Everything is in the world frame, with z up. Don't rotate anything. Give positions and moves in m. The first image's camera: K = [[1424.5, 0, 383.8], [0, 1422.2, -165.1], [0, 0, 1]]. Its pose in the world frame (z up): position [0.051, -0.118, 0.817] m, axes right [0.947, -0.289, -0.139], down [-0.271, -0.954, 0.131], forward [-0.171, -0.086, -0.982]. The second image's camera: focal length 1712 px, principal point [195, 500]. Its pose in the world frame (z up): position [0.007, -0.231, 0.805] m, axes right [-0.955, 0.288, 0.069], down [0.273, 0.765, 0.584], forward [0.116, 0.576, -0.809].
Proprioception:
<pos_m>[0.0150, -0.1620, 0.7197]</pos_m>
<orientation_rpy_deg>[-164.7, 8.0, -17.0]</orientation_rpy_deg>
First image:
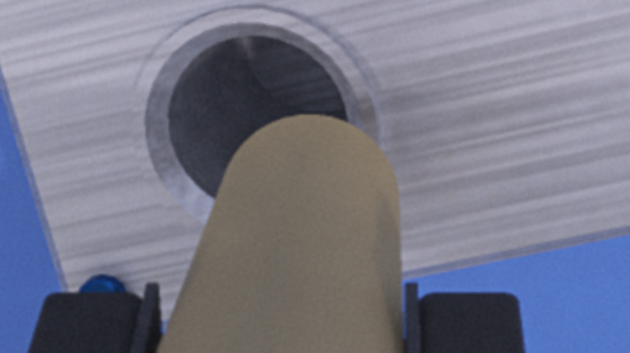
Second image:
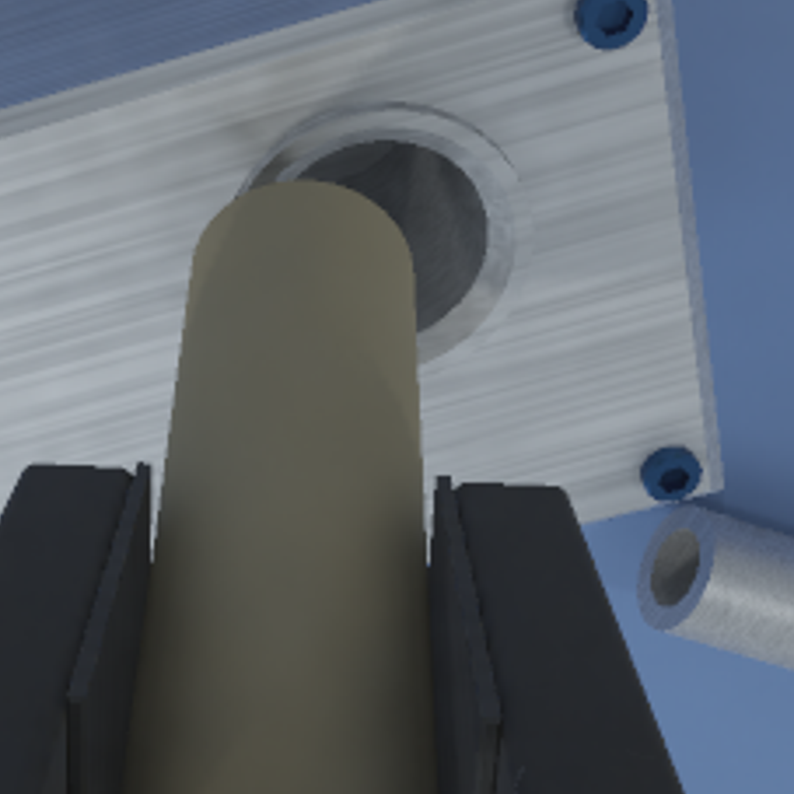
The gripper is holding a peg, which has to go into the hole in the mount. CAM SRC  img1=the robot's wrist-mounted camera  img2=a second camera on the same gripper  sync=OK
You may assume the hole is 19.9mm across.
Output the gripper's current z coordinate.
0.7197

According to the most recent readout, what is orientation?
[-164.7, 8.0, -17.0]
